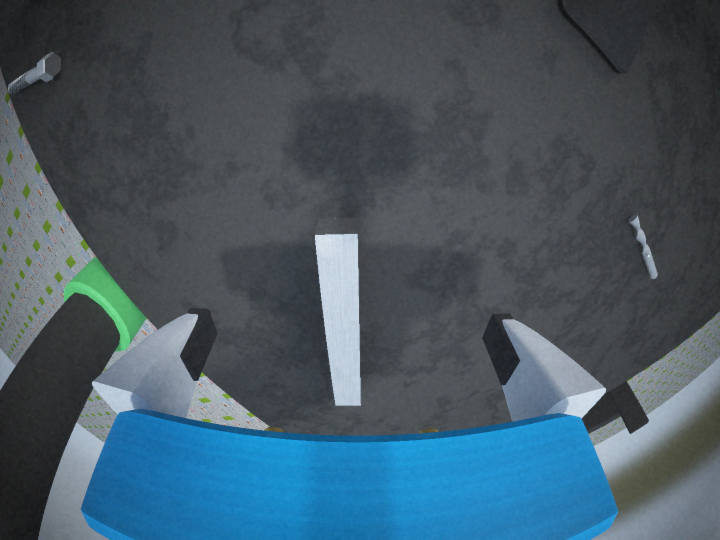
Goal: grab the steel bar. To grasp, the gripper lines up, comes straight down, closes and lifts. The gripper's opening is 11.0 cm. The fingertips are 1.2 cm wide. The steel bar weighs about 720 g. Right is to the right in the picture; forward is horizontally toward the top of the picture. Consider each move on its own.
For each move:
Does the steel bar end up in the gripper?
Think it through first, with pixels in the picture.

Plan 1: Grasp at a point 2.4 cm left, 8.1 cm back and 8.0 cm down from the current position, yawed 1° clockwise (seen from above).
Open fingertips: (251, 325) and (393, 331)
Their height above the table: 0.9 cm
Way in: clear.
The fingers overlap it by 1.3 cm from their tips.
Width at the pads: 2.3 cm
Once gripped, the pads press on it head-on.
Weight: about 720 g
Center of mass: (343, 333), 0.1 cm horizontally from the middle of where it's gripped
The pads can hold that.
Answer: Yes.

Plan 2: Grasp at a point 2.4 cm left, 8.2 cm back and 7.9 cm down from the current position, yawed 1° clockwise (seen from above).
Open fingertips: (251, 327) and (393, 333)
Their height above the table: 1.0 cm
Way in: clear.
The fingers overlap it by 1.2 cm from their tips.
Width at the pads: 2.3 cm
Once gripped, the pads press on it head-on.
Weight: about 720 g
Center of mass: (343, 333), 0.1 cm horizontally from the middle of where it's gripped
The pads can hold that.
Answer: Yes.

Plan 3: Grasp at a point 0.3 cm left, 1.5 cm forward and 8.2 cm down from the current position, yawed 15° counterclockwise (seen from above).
Open fingertips: (259, 229) and (438, 189)
Their height above the table: 0.7 cm
Way in: clear.
The fingers overlap it by 1.5 cm from their tips.
They only catch its edge, so the first finger pushes it aside.
Answer: No.

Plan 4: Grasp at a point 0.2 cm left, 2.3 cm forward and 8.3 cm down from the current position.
Open fingertips: (254, 194) and (440, 199)
Their height above the table: 0.6 cm
Way in: clear.
Between the pads: nothing. They close 1.1 cm to the side of it.
Answer: No.

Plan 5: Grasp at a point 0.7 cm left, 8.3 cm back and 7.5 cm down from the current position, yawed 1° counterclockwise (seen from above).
Open fingertips: (271, 334) and (416, 335)
Their height above the table: 1.4 cm
Way in: clear.
The fingers overlap it by 0.8 cm from their tips.
Width at the pads: 2.3 cm
Once gripped, the pads press on it head-on.
Weight: about 720 g
Center of mass: (343, 333), 0.1 cm horizontally from the middle of where it's gripped
The pads can hold that.
Answer: Yes.
